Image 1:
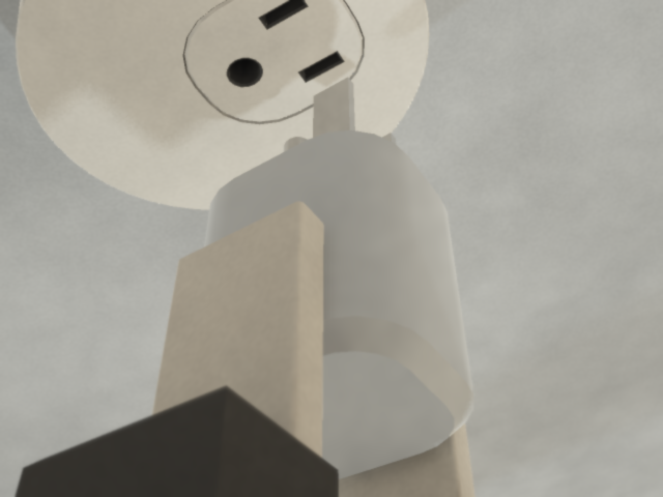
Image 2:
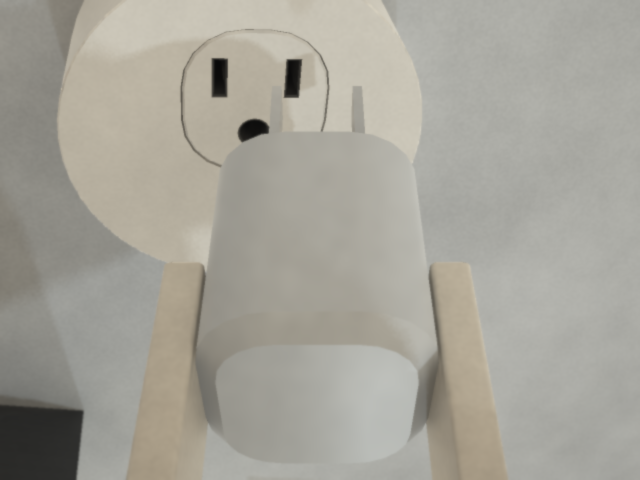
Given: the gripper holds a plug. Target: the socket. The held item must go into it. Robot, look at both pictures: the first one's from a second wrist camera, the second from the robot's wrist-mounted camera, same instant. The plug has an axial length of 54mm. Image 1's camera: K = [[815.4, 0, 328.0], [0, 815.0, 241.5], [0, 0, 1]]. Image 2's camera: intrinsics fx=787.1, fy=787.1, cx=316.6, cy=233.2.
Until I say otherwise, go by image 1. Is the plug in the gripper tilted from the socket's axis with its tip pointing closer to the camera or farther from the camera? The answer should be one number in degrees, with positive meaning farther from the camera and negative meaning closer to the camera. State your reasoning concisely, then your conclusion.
If it were straight, the plug would be seen about 43° from end-on
It's seen about 38° from end-on
Its tail end leans 43 - 38 = 5° closer to the camera, so its tip points farther from the camera
Final answer: 5
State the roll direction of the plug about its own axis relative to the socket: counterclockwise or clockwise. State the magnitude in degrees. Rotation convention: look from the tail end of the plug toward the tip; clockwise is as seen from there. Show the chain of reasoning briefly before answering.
Across its tip, its midline runs from (286, 152) to (372, 107)
Matched to the socket, that would run from (284, 149) to (374, 111)
So it's rolled about 6° counterclockwise
Final answer: 6 degrees counterclockwise
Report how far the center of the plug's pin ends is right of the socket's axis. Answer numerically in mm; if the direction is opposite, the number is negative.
5.5
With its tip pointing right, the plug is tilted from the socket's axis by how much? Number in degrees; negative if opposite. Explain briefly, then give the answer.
Tip at (328, 130)
50 mm back along its center line: (328, 396)
If it were straight, that would be at (399, 404)
The difference has a component of 66.5 px left
At about 8.39 px/mm, that's 66.5 / 8.39 = 7.9 mm
Its tail end leans asin(7.9 / 50) = 9° that way, so its tip points right
Final answer: 9
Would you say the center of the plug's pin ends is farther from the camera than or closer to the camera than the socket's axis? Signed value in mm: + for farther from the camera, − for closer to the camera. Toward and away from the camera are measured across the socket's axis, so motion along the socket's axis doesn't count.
7.8
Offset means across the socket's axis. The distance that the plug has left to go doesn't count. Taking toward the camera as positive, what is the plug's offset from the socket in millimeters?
-7.8 mm
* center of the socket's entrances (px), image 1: (275, 55)
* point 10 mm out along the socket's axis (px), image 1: (283, 94)
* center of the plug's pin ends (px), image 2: (317, 126)
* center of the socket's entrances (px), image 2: (255, 104)
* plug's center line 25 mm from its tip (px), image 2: (317, 234)
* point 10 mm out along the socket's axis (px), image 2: (260, 134)
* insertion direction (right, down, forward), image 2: [-0.15, -0.63, 0.76]
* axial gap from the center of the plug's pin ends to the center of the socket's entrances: 11.7 mm
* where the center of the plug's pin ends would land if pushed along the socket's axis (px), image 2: (307, 91)
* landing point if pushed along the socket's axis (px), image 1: (316, 84)
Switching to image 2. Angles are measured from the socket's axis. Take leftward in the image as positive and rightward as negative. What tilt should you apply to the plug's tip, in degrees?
9°
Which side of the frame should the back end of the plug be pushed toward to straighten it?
Right
